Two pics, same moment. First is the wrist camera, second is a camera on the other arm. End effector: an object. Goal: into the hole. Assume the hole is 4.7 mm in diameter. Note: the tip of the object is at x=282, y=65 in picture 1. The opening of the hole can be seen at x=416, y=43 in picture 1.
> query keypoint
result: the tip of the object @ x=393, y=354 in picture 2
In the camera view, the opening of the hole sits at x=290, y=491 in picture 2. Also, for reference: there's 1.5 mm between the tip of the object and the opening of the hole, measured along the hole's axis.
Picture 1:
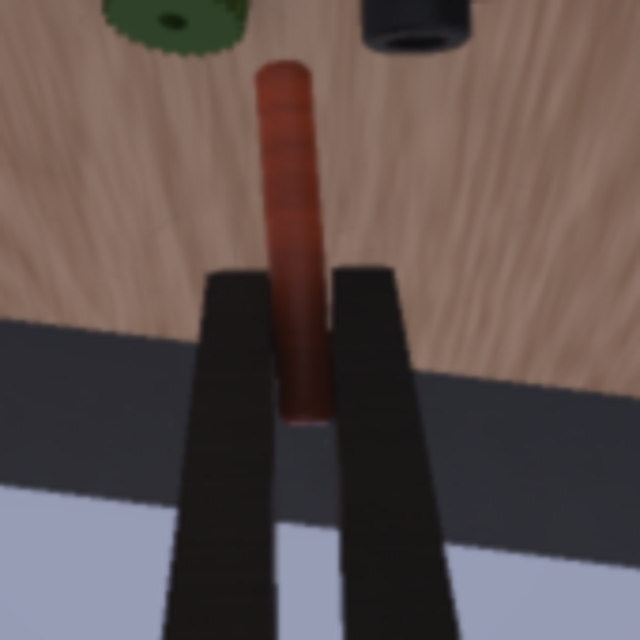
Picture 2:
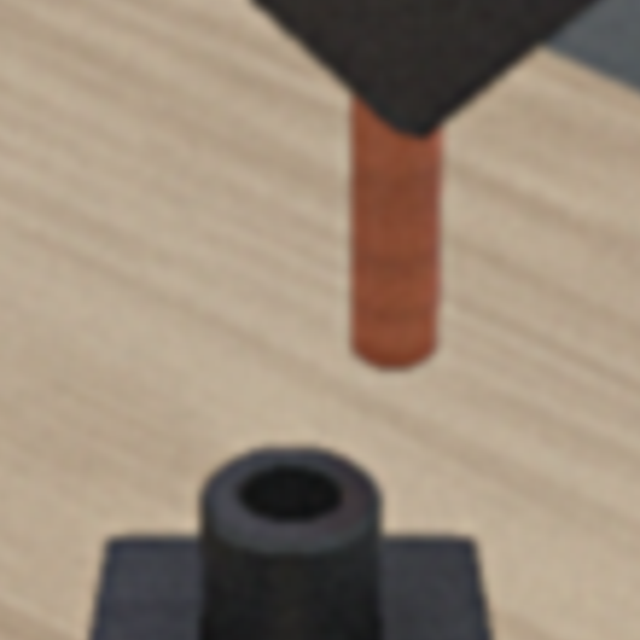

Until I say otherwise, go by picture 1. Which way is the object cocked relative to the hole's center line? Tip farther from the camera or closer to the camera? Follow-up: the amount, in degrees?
0.2° farther
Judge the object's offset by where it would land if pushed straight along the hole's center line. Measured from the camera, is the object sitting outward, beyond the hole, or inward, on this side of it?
Inward
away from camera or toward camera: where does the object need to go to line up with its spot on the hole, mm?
away from camera, 1 mm
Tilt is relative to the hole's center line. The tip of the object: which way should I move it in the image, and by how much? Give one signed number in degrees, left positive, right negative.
-2.5°
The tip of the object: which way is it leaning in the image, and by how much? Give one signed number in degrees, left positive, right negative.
2.5°
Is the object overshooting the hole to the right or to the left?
left
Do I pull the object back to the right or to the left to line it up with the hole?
right
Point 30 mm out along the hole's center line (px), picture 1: x=429, y=441
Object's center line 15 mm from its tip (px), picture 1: x=296, y=263
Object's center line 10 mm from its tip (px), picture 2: x=396, y=172
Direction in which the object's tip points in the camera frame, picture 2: [0.01, 0.77, 0.64]
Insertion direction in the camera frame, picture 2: [0.00, 0.80, 0.61]
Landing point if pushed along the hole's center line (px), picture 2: x=393, y=381
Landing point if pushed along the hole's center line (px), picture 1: x=281, y=45
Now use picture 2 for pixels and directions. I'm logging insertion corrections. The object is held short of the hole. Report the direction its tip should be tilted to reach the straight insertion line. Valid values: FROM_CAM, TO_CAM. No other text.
TO_CAM
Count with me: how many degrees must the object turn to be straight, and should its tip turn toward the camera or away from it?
2.4 degrees, toward the camera.
